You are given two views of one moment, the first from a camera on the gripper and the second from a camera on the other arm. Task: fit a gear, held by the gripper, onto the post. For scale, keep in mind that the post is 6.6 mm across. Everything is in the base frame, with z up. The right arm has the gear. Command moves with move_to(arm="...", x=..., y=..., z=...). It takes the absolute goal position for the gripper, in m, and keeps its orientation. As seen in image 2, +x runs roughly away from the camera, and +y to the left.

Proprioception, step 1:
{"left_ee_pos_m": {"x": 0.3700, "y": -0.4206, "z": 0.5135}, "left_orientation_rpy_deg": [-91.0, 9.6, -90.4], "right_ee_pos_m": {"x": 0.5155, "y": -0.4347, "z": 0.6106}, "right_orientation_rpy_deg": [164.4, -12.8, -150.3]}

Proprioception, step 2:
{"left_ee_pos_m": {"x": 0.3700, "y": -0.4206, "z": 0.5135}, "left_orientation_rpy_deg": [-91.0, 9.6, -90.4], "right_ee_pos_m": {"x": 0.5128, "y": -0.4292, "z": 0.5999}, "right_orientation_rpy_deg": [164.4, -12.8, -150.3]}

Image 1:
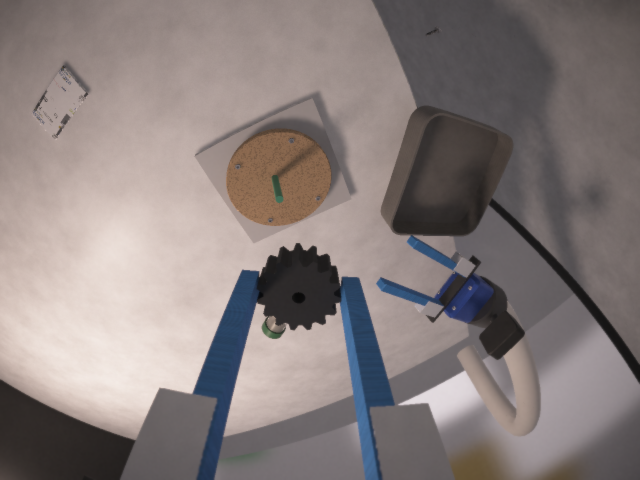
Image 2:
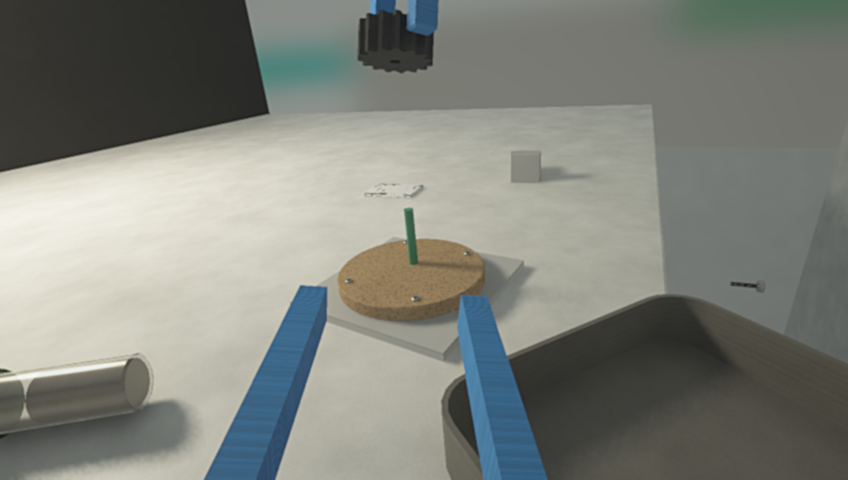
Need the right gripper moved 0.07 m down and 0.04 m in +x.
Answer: move_to(arm="right", x=0.5528, y=-0.4292, z=0.5299)
